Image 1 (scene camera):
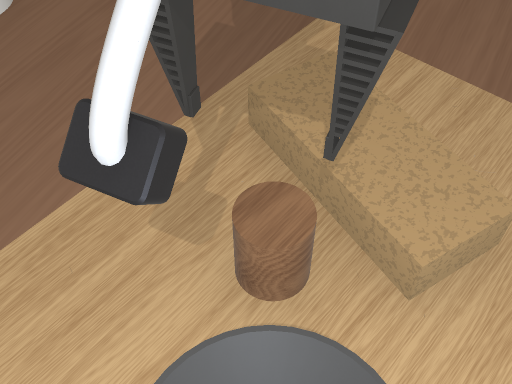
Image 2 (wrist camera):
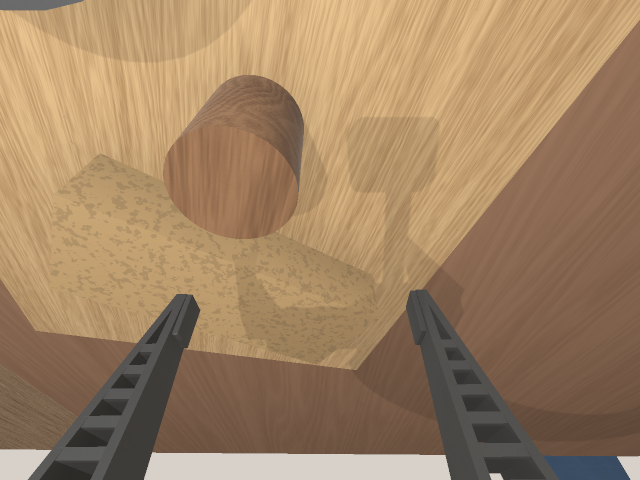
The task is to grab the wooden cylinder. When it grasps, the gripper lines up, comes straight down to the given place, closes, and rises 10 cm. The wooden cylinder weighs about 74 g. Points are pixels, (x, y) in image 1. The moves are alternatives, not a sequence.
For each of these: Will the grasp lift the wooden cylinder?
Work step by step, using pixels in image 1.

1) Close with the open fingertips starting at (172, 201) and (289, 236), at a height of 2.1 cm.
Way in: a finger hits the wooden cylinder at (297, 194).
Answer: No.

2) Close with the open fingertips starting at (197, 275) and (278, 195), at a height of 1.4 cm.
Way in: clear.
The fingers overlap it by 4.7 cm from their tips.
They meet a corner or a slope.
That's too steep for friction to hold.
Answer: No.

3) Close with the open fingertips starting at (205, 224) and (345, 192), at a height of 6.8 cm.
Way in: clear.
Between the pads: nothing. They close 0.8 cm short of it.
Answer: No.

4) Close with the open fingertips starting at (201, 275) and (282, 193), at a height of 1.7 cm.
Way in: clear.
The fingers overlap it by 4.4 cm from their tips.
They meet a corner or a slope.
That's too steep for friction to hold.
Answer: No.

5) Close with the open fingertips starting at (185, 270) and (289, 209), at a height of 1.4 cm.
Way in: clear.
The fingers overlap it by 4.7 cm from their tips.
They meet a corner or a slope.
That's too steep for friction to hold.
Answer: No.

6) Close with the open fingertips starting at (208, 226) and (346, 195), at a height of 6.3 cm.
Way in: clear.
Between the pads: nothing. They close 0.3 cm short of it.
Answer: No.
